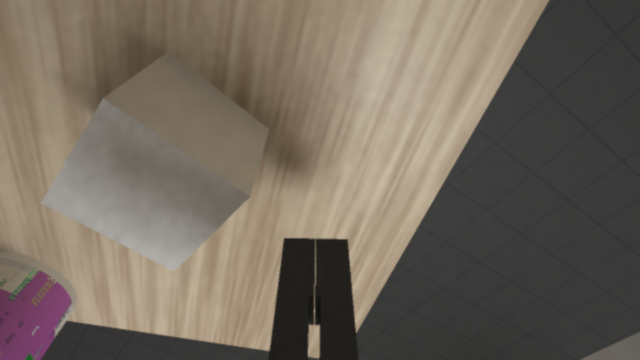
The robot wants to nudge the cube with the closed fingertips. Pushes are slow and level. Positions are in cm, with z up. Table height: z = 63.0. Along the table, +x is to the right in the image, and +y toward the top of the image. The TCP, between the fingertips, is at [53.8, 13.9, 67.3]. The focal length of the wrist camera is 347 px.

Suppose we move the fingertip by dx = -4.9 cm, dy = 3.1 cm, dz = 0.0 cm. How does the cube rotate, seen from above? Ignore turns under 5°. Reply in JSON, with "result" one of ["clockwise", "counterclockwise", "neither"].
{"result": "counterclockwise"}

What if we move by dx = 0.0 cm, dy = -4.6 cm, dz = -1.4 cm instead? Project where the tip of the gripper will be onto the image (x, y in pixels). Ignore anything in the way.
[317, 297]

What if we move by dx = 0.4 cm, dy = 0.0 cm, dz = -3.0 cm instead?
[324, 205]
